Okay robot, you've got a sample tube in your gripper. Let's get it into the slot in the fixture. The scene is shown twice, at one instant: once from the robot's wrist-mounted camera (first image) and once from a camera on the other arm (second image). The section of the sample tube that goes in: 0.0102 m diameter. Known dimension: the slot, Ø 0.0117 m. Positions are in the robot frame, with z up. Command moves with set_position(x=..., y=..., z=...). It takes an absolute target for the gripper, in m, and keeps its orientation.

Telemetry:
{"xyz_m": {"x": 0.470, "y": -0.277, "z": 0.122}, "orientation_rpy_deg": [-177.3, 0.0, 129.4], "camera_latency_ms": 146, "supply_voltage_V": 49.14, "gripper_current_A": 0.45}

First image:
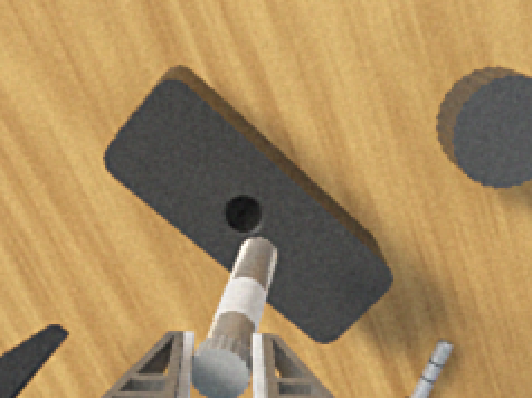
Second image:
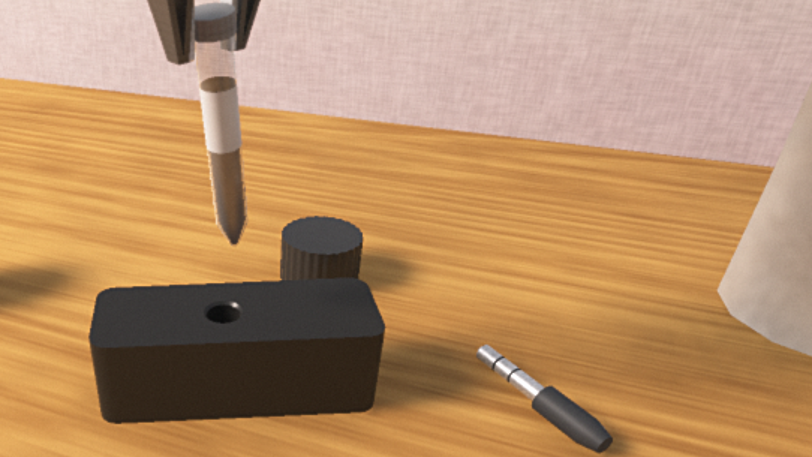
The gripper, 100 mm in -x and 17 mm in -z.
set_position(x=0.370, y=-0.277, z=0.105)

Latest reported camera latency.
146 ms
